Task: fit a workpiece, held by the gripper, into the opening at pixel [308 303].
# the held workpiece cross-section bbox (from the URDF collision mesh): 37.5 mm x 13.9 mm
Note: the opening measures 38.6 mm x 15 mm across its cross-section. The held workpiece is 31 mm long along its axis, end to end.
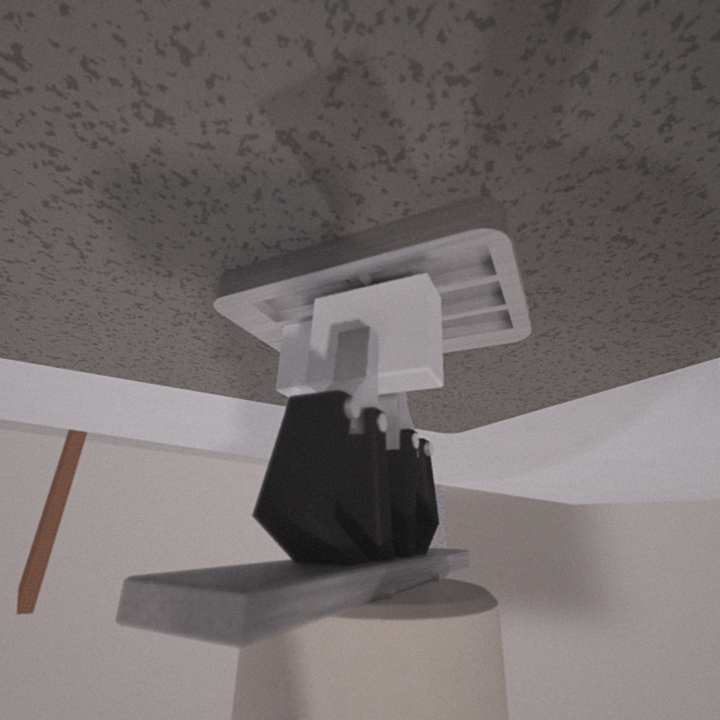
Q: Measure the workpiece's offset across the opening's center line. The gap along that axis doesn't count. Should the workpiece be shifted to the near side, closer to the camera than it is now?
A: No
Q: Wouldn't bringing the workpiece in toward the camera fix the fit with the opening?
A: No
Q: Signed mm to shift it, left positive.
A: 22 mm
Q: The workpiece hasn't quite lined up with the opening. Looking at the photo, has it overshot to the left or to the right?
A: It has overshot to the right.
